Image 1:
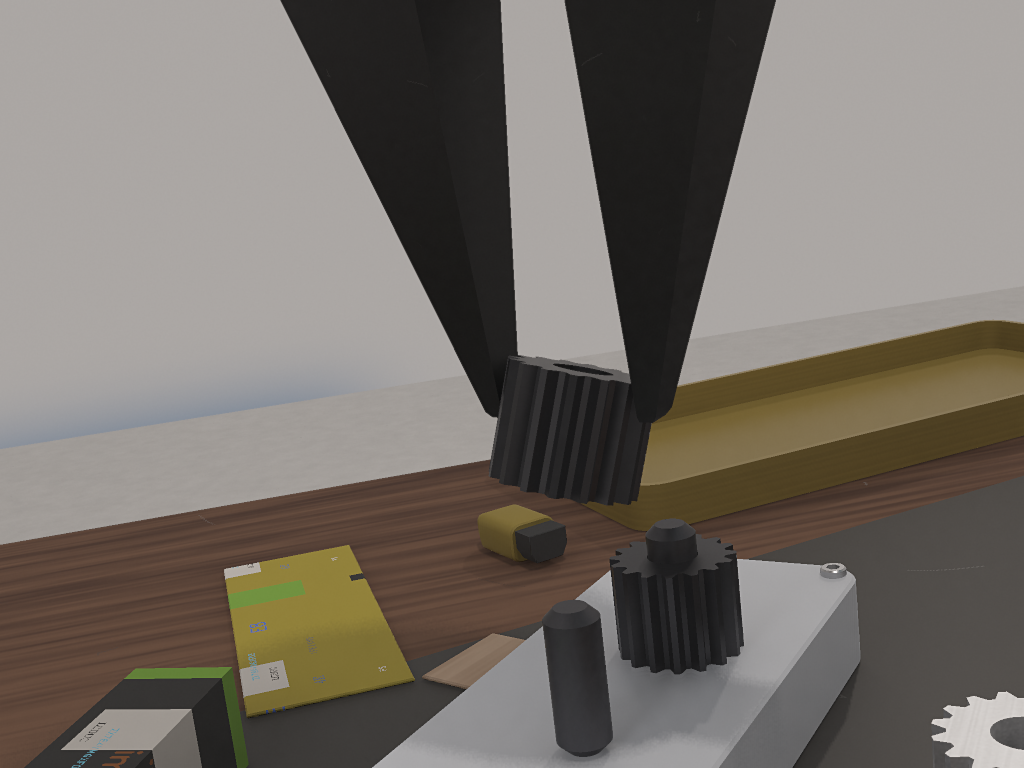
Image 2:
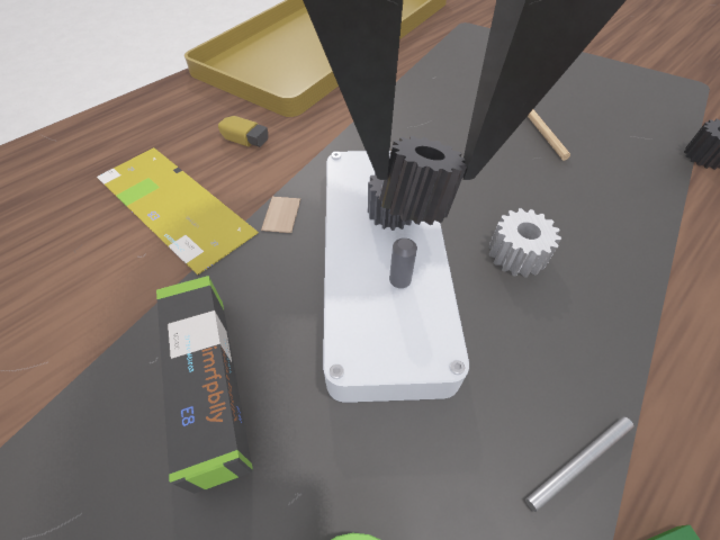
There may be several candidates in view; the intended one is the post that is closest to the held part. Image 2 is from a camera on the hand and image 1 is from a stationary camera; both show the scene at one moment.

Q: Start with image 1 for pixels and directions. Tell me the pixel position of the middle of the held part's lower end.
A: (562, 485)

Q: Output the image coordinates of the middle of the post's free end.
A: (569, 606)

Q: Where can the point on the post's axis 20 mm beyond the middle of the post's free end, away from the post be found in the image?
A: (557, 495)

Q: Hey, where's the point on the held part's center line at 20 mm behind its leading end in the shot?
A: (583, 369)

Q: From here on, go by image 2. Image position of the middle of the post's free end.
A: (405, 244)

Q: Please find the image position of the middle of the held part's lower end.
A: (413, 204)

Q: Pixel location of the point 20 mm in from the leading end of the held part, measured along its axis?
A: (429, 153)

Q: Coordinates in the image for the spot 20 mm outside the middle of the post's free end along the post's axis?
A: (410, 208)

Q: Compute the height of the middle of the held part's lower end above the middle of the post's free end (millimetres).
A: 22 mm

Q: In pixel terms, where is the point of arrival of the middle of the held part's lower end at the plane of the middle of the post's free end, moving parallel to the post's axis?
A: (407, 243)

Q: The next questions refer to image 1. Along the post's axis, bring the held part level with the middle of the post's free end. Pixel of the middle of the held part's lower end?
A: (575, 606)

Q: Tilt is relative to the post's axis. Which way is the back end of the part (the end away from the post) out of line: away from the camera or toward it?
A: Away from the camera

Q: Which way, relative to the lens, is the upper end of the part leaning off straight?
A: Away from the lens

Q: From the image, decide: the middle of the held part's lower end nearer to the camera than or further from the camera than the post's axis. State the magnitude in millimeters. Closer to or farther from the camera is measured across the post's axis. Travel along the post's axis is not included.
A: 0 mm

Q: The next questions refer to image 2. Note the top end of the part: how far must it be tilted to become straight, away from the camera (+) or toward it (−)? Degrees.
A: -15°

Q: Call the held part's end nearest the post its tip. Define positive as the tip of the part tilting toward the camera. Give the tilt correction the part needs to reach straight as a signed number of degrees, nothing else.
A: -15
